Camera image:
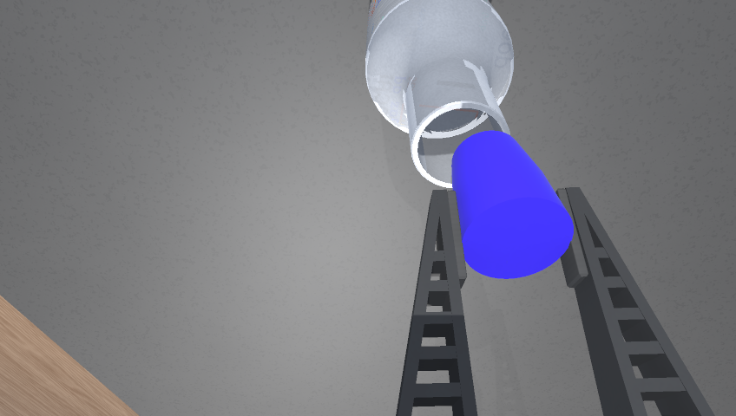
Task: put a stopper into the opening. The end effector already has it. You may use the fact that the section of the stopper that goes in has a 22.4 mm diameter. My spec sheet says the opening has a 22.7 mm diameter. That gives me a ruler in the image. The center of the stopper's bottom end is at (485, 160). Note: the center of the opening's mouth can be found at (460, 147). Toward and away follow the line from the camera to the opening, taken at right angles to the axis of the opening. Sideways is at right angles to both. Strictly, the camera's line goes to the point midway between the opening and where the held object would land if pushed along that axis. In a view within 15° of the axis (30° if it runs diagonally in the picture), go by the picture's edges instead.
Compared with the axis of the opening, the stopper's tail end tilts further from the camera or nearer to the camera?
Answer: further
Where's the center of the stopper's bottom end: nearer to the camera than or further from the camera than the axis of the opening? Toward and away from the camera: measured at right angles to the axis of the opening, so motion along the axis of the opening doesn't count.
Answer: further
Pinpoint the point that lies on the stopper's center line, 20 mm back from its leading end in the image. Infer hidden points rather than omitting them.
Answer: (504, 208)
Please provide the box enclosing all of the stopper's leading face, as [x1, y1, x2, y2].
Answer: [451, 130, 520, 188]
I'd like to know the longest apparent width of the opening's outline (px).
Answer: 88
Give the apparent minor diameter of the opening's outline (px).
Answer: 74
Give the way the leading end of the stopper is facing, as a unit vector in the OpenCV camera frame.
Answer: [-0.02, -0.63, 0.78]
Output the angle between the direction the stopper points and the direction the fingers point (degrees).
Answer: 20.9
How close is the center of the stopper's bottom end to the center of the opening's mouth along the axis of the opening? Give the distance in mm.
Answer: 2 mm
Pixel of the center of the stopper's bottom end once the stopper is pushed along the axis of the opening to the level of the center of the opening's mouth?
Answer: (484, 157)
